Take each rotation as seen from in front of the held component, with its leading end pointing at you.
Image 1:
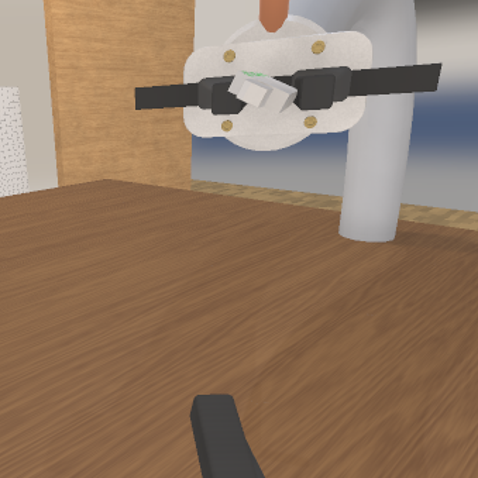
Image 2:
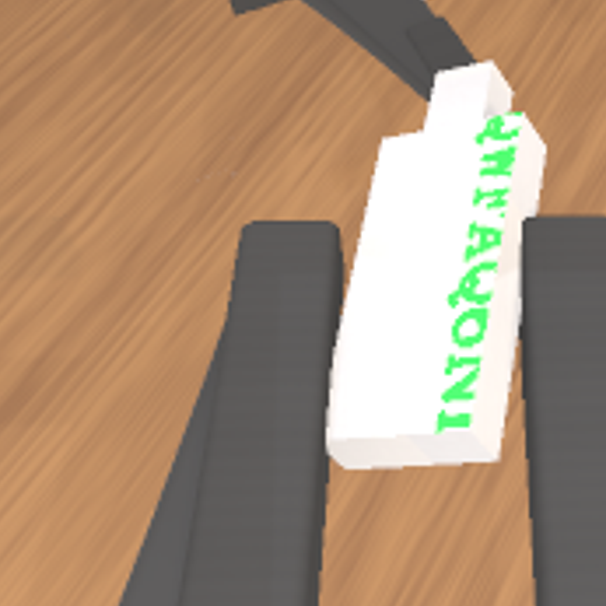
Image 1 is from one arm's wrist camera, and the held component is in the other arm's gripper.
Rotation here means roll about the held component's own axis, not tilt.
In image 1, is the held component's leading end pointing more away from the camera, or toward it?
toward

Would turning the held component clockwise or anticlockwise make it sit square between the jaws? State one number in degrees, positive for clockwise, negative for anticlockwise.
-27

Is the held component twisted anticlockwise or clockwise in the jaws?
clockwise
